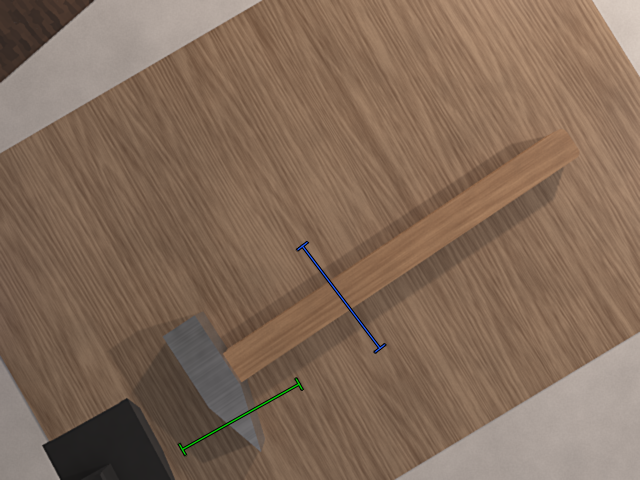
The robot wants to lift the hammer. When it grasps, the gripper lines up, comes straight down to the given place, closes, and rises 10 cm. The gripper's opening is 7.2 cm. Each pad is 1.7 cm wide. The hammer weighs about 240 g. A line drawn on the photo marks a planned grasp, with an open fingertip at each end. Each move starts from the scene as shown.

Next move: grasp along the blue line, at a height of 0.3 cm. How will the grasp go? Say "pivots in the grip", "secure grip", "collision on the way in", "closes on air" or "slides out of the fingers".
secure grip

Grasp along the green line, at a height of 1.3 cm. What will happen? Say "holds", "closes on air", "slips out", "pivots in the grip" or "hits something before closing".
holds
